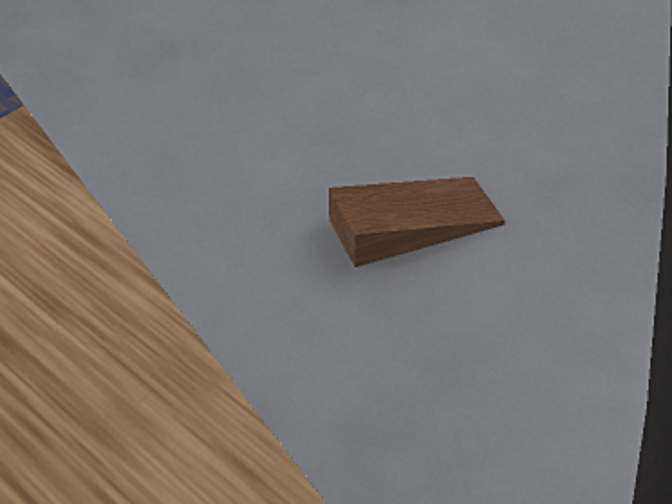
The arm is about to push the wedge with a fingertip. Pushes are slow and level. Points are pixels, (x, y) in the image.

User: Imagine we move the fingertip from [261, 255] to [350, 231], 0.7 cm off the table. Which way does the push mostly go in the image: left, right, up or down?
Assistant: right

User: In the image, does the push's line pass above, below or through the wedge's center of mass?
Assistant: Through it

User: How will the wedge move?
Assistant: It slides along with almost no turn.
